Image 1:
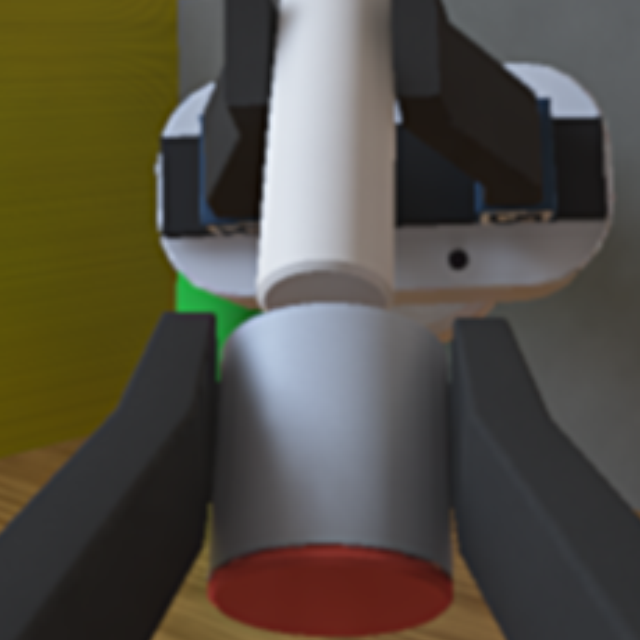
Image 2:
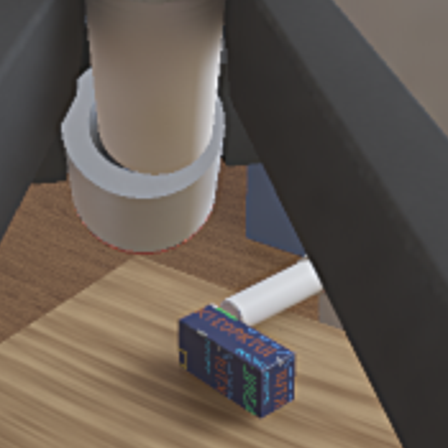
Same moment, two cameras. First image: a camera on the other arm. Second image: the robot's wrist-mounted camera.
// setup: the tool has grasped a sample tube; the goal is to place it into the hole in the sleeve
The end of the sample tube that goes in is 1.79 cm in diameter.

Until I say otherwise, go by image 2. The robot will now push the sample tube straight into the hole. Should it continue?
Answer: Not yet. Move the sample tube 2 mm left and 6 mm away from the camera. Then slide it straight in.
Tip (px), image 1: (324, 303)
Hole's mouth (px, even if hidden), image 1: (334, 362)
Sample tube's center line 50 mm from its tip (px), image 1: (336, 27)
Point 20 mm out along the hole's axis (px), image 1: (337, 227)
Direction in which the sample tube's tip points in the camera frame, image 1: [0.00, 0.89, -0.46]
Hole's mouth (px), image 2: (143, 122)
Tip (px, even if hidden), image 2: (155, 124)
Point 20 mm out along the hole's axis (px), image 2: (142, 68)
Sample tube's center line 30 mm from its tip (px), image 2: (155, 31)
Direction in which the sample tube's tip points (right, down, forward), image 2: [-0.07, 0.53, 0.84]
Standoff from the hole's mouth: 12 mm
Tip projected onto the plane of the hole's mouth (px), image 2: (155, 155)
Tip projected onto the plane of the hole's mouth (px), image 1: (322, 386)
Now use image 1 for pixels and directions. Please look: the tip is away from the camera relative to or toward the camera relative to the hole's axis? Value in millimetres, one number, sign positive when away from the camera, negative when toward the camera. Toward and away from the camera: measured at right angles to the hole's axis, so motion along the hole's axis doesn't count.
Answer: +6
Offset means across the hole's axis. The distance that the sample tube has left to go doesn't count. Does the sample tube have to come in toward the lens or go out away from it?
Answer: in
